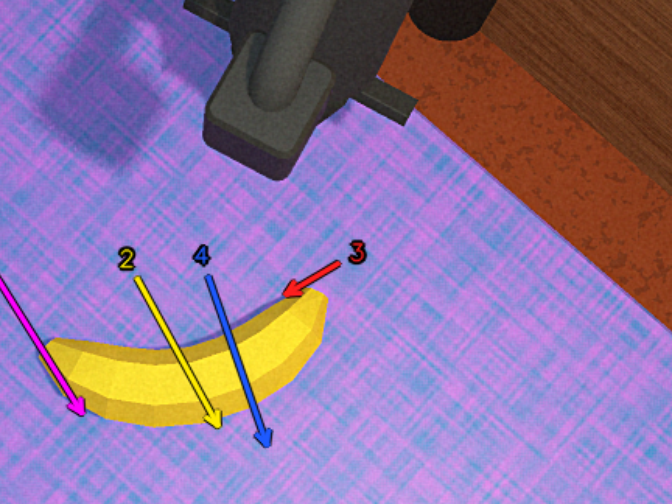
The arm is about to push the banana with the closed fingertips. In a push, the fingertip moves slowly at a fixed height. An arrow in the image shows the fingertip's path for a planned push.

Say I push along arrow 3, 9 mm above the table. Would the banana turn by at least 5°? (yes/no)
no
